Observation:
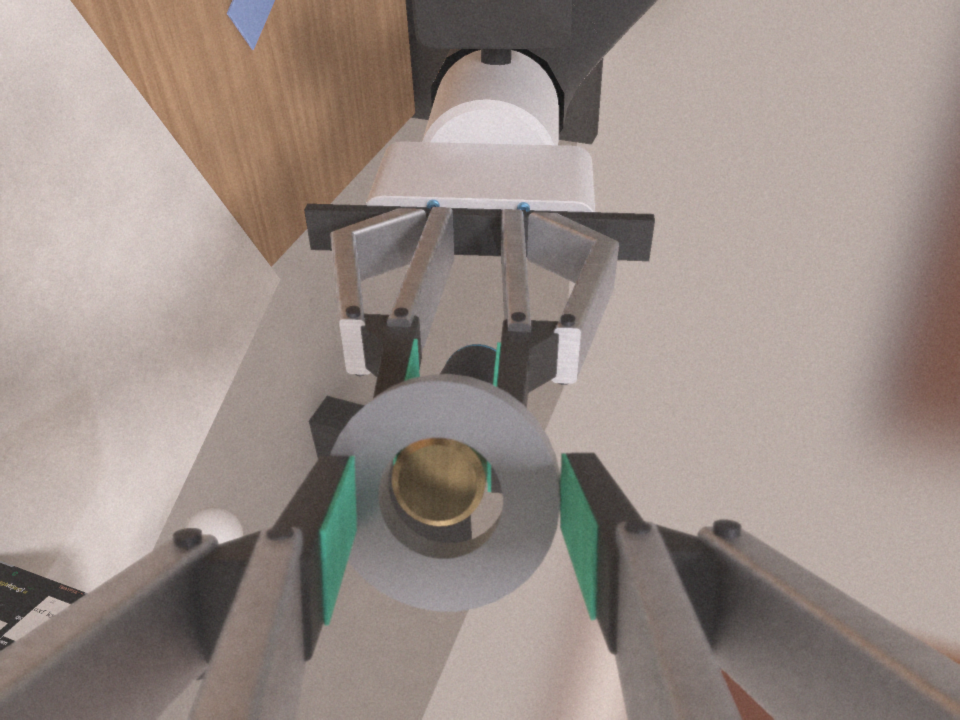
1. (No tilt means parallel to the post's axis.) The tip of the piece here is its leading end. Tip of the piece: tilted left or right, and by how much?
Right by 3.1°

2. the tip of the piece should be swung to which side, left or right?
left

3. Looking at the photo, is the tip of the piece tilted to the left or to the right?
To the right.

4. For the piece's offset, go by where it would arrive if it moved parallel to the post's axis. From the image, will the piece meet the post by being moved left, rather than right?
Yes

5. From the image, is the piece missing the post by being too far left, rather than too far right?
No

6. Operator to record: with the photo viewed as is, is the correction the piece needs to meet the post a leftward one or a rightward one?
Leftward

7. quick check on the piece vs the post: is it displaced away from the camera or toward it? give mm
toward the camera, 5 mm

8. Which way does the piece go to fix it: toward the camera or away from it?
Away from the camera, 5 mm.

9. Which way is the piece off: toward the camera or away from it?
Toward the camera, 5 mm.
